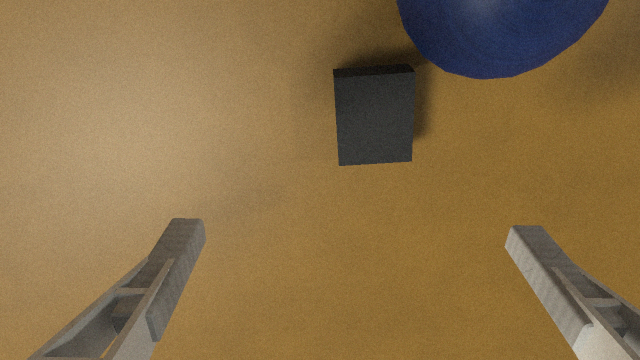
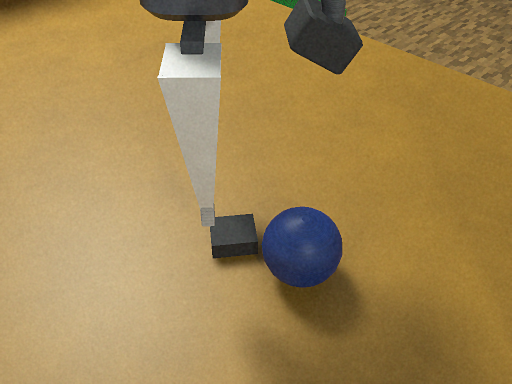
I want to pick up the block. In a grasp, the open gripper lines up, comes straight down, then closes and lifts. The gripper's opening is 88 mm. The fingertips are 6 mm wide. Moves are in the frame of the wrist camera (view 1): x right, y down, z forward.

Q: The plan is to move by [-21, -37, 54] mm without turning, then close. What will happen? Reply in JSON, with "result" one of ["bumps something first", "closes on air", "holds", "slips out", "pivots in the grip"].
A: {"result": "bumps something first"}

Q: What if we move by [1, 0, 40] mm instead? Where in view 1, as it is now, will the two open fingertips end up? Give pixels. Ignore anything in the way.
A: [237, 216] and [457, 220]
